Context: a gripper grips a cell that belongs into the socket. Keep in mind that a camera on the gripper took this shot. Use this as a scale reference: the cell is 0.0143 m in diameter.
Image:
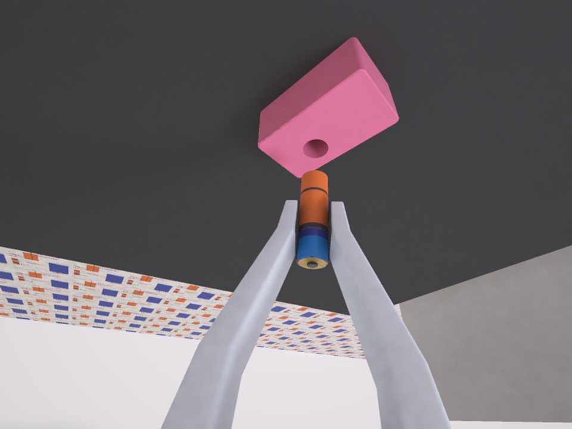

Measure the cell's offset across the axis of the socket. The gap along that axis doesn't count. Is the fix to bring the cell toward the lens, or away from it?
Away from the lens, 4 mm.
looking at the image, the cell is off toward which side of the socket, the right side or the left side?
the left side
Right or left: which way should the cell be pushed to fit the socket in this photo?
It should be pushed to the right.
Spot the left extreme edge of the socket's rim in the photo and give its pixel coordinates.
(302, 150)
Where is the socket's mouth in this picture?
(315, 149)
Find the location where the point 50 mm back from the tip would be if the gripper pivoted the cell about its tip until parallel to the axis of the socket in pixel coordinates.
(320, 262)
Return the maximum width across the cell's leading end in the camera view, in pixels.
26 px
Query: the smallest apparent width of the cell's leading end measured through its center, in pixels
17 px
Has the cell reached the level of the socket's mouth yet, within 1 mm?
no
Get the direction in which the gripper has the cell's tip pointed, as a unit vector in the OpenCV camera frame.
[0.07, -0.84, 0.53]
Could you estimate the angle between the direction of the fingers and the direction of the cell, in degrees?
18.7 degrees
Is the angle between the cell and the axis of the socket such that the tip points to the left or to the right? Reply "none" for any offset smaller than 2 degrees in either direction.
right
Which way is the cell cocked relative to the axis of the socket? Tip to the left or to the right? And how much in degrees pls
right, 4.1 degrees
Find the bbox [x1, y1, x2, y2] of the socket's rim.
[302, 139, 328, 158]
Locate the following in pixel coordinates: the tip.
(314, 178)
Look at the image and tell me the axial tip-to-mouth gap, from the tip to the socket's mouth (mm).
27 mm
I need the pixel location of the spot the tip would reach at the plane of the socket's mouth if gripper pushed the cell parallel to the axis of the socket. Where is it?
(312, 144)
